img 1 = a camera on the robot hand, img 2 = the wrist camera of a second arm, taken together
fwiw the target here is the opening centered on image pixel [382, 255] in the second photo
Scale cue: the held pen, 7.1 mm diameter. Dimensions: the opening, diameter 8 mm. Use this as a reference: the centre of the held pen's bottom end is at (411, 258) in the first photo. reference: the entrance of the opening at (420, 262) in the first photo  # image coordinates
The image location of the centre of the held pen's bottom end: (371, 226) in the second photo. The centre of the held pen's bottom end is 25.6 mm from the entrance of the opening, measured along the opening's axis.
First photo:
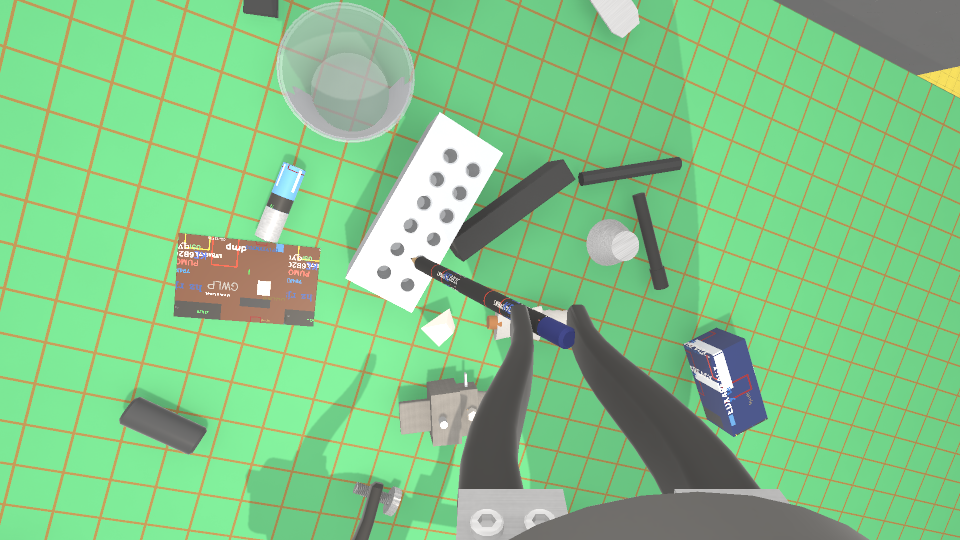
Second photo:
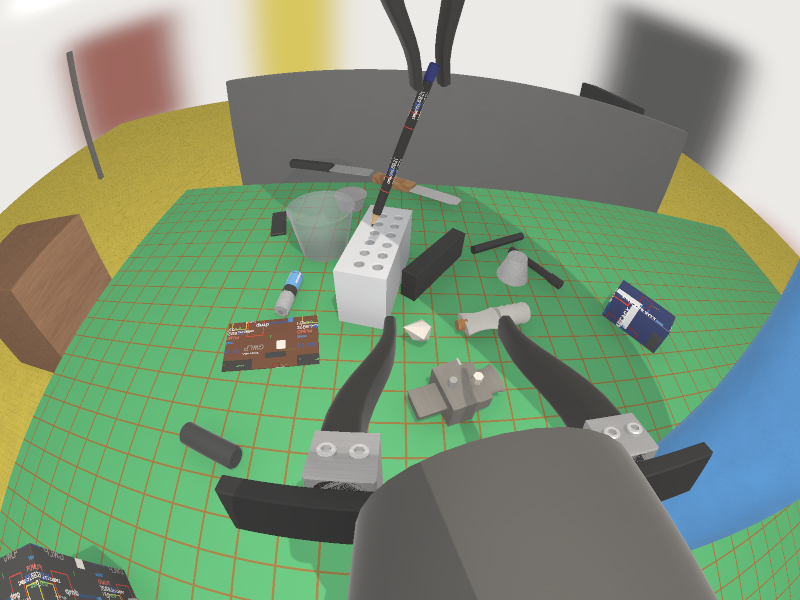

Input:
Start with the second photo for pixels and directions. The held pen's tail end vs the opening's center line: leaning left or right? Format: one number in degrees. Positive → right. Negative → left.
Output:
17
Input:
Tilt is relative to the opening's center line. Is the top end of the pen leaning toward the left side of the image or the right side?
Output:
Right side
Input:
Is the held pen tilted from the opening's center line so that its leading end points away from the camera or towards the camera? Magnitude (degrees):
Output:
0°
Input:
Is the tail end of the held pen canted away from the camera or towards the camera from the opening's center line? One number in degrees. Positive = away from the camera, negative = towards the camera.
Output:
0
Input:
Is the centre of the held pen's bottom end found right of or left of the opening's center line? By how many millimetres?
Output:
Left, 8.8 mm
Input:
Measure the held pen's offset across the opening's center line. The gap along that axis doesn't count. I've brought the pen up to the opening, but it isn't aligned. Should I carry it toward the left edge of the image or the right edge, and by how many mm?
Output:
The right edge, 8.8 mm
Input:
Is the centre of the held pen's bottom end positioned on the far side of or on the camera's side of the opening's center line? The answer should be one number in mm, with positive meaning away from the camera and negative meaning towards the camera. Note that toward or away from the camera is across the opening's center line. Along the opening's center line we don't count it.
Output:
3.4
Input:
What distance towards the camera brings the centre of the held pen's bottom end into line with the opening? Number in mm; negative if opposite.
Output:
3.4
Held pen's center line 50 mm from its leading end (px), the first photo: (452, 279)
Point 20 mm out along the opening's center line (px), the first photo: (424, 267)
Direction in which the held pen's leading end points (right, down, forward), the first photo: [-0.48, -0.21, 0.85]
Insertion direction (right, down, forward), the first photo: [-0.22, -0.15, 0.97]
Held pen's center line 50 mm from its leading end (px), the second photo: (392, 171)
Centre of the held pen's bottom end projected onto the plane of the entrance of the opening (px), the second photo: (371, 252)
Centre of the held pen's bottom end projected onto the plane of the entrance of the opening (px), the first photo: (407, 252)
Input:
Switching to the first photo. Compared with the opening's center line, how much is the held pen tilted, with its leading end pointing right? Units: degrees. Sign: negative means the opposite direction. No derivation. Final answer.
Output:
-17
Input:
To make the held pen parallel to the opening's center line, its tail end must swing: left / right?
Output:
Left
